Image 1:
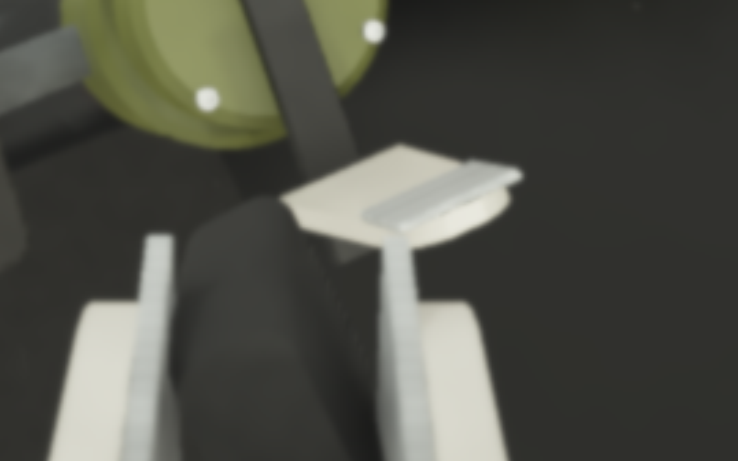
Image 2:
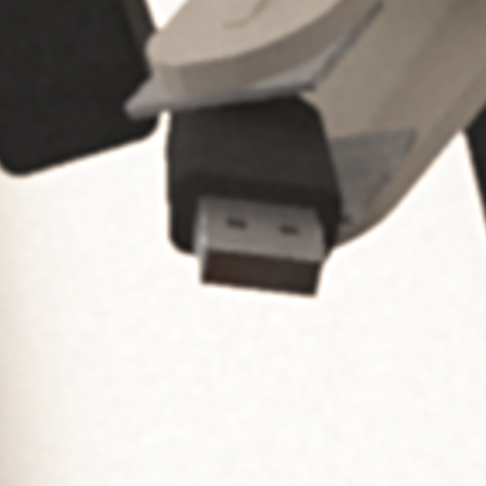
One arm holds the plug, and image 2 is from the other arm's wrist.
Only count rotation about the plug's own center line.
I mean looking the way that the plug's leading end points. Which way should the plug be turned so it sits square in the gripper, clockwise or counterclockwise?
clockwise

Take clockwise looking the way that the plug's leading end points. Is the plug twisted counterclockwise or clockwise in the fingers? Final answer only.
counterclockwise

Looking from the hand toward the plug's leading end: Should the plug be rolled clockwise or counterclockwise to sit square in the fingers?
clockwise
